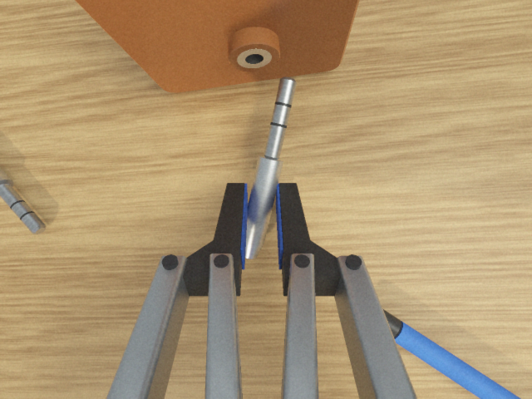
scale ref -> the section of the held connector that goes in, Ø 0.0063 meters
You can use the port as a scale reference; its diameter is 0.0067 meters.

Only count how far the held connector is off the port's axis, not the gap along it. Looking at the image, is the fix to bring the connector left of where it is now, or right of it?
The fix is to bring it left.

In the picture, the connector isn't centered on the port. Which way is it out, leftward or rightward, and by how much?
Rightward, 12 mm

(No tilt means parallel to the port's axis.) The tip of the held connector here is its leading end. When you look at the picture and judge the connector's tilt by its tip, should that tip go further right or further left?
The tip should go further left.

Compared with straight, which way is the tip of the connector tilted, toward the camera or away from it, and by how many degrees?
Toward the camera, 16°

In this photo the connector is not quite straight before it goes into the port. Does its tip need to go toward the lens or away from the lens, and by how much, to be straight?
Away from the lens, 16°

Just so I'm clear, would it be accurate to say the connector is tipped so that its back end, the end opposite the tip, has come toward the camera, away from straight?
No

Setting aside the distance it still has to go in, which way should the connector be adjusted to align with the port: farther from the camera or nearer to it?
Nearer

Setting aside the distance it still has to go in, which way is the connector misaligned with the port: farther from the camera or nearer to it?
Farther
